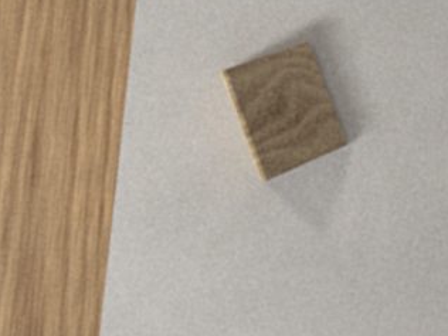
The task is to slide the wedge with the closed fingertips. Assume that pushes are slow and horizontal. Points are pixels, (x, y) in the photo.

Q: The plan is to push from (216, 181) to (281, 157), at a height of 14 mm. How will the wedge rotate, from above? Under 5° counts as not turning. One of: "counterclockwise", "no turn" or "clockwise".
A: counterclockwise

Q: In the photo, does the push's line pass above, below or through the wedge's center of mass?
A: Below it

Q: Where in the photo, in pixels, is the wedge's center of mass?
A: (273, 113)

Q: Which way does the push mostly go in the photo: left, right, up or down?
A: right
